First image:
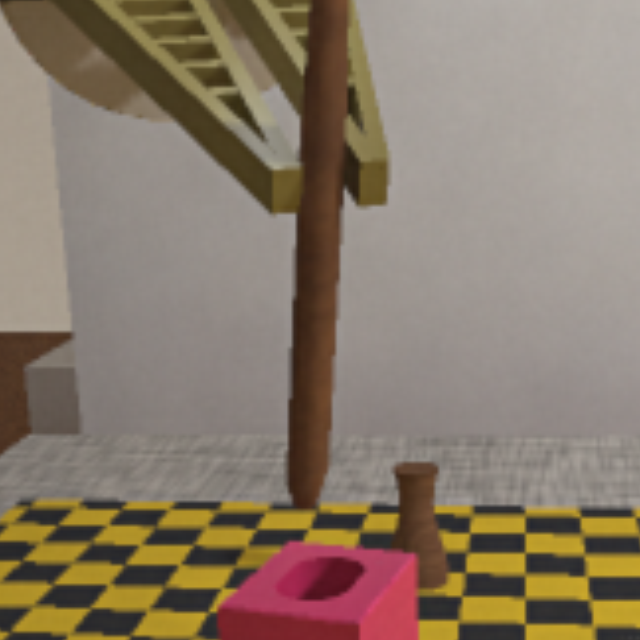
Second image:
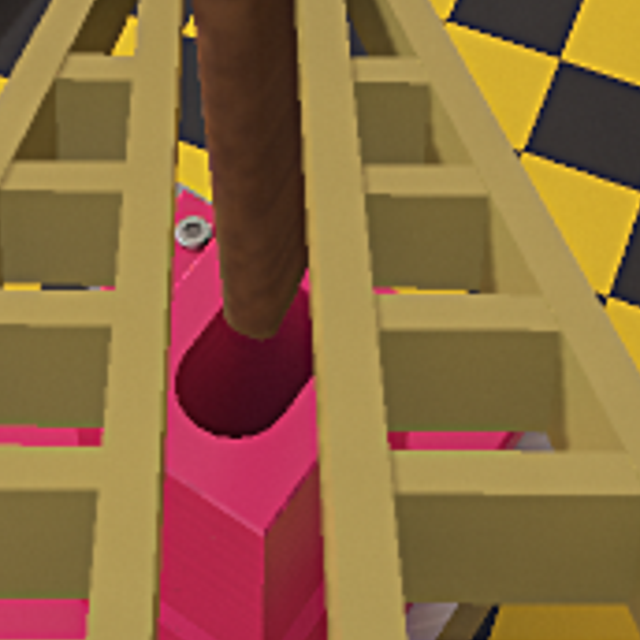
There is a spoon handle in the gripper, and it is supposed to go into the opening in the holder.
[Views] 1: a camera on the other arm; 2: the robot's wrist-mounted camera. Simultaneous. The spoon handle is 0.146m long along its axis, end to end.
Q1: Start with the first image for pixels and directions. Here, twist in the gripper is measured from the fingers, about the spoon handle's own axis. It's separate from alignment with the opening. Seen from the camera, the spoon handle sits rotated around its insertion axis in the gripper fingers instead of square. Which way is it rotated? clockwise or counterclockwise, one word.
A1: clockwise
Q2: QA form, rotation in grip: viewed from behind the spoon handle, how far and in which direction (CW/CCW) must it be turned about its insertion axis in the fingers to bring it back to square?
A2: 24° CCW
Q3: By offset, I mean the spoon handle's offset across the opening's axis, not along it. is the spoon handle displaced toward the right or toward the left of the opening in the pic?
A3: toward the left
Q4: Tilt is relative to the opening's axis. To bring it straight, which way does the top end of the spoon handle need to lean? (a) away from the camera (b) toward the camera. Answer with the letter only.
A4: a
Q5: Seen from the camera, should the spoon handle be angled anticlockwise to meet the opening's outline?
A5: No
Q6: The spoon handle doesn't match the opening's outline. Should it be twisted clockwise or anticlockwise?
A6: clockwise
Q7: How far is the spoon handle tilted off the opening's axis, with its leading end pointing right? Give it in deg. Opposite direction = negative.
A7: -5
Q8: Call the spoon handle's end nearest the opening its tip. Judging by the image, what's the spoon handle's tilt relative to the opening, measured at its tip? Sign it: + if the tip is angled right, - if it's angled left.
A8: -5°
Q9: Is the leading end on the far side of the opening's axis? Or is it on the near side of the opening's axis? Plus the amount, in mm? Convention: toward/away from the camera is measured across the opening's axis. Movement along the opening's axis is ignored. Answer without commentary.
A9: 1.1 mm to the far side
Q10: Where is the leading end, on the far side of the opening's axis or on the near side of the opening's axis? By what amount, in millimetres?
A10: 1.1 mm to the far side
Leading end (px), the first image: (306, 500)
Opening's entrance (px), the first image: (320, 577)
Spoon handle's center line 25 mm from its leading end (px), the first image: (313, 342)
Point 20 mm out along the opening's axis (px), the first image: (316, 453)
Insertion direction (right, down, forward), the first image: [0.06, 0.95, 0.30]
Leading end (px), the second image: (270, 308)
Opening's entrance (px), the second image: (254, 357)
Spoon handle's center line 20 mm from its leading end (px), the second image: (260, 170)
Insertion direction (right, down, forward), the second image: [0.01, 0.63, 0.78]
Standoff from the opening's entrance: 12.3 mm
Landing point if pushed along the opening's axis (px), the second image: (268, 370)
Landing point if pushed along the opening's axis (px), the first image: (309, 575)
